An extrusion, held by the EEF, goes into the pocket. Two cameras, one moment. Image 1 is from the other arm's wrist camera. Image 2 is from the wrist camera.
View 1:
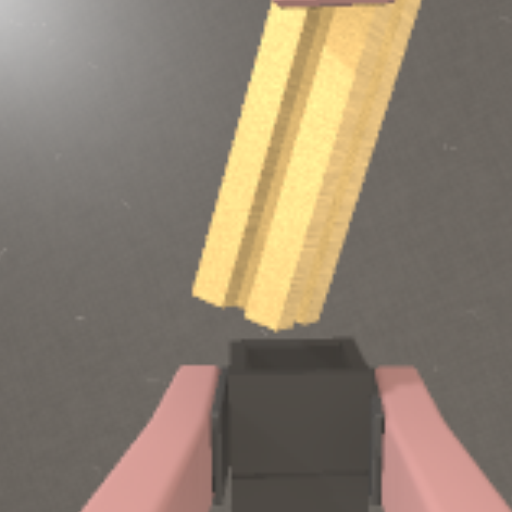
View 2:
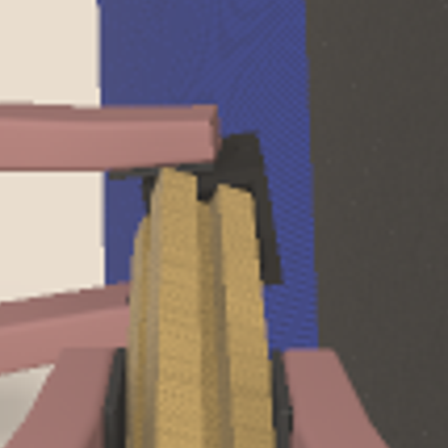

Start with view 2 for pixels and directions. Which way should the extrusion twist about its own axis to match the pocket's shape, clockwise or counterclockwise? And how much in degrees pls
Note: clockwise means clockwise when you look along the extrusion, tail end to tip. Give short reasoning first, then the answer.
Across its tip, its midline runs from (147, 205) to (234, 230)
Matched to the pocket, that would run from (146, 225) to (237, 210)
So it's rolled about 30° clockwise
So: counterclockwise, 30°
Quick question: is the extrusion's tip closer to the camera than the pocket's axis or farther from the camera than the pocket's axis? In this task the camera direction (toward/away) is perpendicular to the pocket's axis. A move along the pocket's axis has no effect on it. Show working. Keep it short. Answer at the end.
View 2: tip at (191, 217), pocket at (213, 236)
View 1: tip at (256, 308), pocket at (295, 355)
Let g be the gap along the axis, d the offset away from view 2's camera, and s the offset to the right in view 2
s ≈ -4.8 mm
In view 2 it looks -4.2 mm out along the axis: 0.29 g + 0.96 d + 0.03 s = -4.2
In view 1 it looks 9.7 mm out along the axis: 0.96 g - 0.03 d + 0.26 s = 9.7
Solving: g = 11.2 mm, d = -7.6 mm
So: closer
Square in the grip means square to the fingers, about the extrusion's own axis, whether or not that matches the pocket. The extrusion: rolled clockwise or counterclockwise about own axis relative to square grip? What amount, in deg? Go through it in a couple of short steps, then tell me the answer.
Across its tip, its midline runs from (147, 205) to (234, 230)
Square in the fingers, that would run from (145, 218) to (237, 217)
So it's rolled about 19° clockwise
So: clockwise, 19°
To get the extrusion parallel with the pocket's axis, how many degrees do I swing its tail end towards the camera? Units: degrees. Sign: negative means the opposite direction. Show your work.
If it were straight, the extrusion would be seen about 16° from end-on
It's seen about 33° from end-on
Its tail end leans 33 - 16 = 17° farther from the camera, so its tip points closer to the camera
So: 17
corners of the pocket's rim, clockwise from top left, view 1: (248, 344), (337, 342), (348, 367), (248, 369)
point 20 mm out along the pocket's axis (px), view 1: (295, 262)
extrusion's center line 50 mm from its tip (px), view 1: (329, 64)
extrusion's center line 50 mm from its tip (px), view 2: (194, 369)
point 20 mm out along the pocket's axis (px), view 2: (214, 263)
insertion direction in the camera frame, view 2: [0.03, -0.36, 0.93]
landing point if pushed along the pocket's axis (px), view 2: (192, 204)
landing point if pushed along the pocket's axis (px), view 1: (257, 360)
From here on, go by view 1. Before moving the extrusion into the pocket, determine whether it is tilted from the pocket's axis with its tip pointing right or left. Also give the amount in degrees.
left, 17°
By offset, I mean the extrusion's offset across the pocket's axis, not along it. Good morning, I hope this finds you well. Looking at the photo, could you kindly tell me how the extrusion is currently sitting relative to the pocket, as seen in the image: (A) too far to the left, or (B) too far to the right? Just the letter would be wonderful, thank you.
A
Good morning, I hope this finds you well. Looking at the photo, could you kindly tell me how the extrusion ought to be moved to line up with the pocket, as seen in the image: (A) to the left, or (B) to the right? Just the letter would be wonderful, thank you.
B
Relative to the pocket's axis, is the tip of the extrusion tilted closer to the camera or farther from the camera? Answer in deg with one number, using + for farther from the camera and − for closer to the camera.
1
